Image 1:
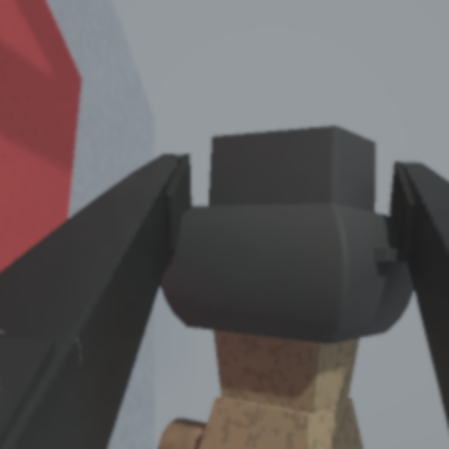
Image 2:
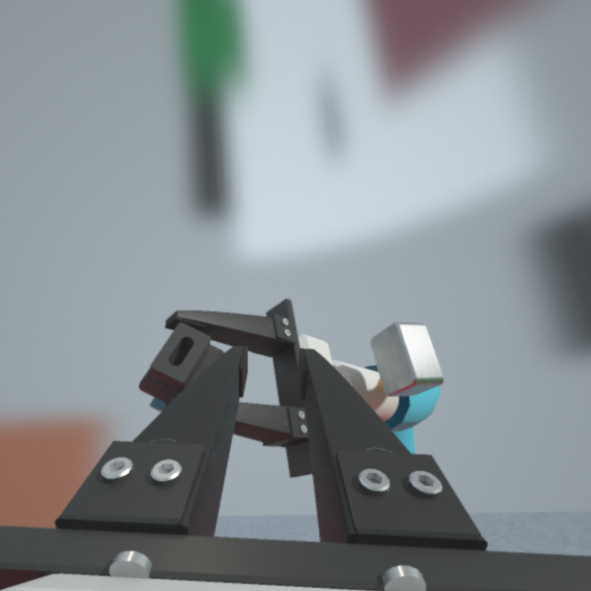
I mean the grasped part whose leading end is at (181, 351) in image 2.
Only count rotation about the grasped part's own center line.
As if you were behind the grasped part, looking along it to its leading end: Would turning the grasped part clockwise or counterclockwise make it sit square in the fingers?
clockwise
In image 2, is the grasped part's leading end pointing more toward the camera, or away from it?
toward
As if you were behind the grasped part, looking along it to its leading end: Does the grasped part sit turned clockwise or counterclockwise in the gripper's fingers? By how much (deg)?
counterclockwise, 31°
